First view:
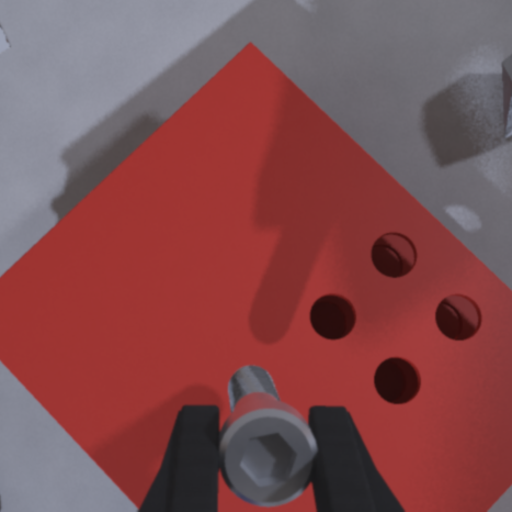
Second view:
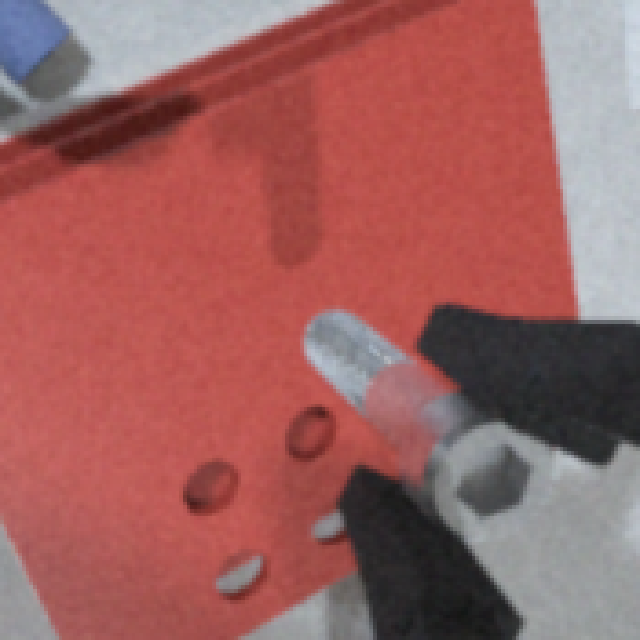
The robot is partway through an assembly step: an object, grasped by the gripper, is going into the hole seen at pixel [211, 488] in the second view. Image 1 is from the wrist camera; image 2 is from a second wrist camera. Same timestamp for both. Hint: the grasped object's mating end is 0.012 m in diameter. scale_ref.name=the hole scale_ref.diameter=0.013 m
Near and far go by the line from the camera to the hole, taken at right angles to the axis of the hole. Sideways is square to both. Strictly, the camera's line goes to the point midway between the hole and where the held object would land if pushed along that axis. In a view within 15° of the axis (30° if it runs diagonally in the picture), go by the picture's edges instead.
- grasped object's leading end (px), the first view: (250, 387)
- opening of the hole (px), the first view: (397, 380)
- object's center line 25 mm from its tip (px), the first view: (256, 411)
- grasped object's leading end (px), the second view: (332, 339)
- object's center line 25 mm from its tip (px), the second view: (385, 385)
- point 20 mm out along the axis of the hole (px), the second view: (257, 539)
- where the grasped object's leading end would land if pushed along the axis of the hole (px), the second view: (286, 309)
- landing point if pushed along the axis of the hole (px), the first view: (249, 387)
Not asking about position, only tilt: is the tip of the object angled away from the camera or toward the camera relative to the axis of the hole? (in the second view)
away
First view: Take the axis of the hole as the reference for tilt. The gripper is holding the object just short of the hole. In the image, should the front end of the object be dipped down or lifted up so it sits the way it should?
down
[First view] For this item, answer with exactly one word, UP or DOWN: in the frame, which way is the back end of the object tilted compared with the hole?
DOWN
